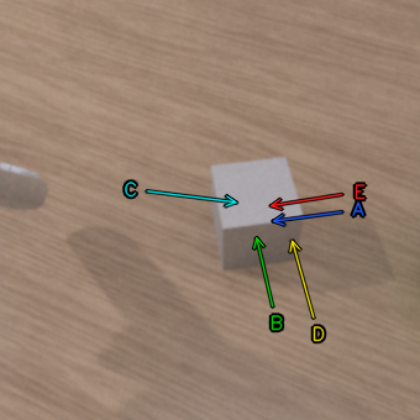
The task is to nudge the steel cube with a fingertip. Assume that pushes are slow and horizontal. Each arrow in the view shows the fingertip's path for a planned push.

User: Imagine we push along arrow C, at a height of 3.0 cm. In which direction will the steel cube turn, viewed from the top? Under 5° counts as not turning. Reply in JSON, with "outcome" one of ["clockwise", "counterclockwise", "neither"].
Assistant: {"outcome": "neither"}
